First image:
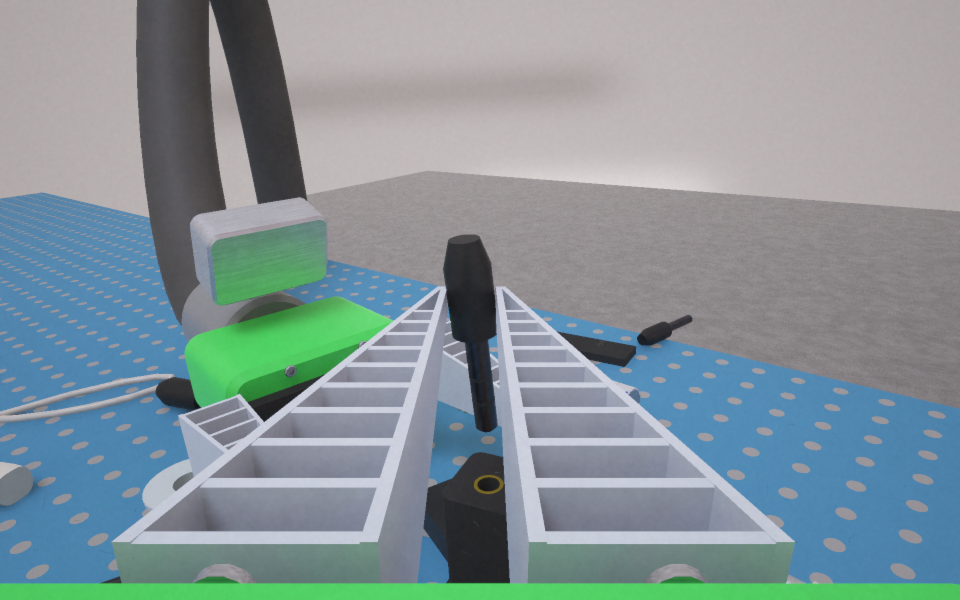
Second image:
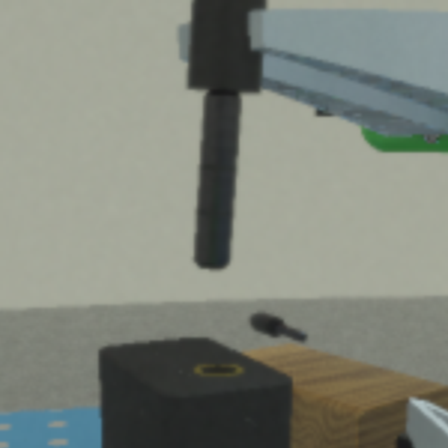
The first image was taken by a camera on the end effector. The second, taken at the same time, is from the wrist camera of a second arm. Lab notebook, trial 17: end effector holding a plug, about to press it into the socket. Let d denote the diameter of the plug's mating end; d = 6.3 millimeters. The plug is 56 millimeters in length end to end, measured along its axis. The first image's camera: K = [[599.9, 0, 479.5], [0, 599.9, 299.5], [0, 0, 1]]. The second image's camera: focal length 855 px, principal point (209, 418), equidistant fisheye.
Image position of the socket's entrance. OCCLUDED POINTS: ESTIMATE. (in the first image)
(488, 484)

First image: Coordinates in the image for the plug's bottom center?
(487, 427)

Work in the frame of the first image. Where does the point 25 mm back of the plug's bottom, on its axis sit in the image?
(477, 349)

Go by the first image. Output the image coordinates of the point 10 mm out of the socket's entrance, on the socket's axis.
(487, 455)

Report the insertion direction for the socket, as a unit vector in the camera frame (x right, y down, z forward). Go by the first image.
[0.05, 0.94, 0.35]

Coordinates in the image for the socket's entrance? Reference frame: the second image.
(218, 369)

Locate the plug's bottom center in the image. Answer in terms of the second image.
(211, 267)

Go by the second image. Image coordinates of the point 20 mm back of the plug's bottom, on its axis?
(219, 150)

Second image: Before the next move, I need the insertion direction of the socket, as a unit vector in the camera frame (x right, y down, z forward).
[0.00, 0.95, 0.30]

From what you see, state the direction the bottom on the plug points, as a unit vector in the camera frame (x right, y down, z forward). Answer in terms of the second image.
[-0.07, 0.95, 0.32]

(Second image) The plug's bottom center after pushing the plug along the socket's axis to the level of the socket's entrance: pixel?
(211, 371)

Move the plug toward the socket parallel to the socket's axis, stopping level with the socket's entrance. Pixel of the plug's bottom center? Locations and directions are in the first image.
(489, 480)

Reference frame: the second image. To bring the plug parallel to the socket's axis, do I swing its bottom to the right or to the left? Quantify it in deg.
4 degrees right

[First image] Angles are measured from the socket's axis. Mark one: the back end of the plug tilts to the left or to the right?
left

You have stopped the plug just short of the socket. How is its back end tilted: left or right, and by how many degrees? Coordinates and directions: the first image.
Left, 4°
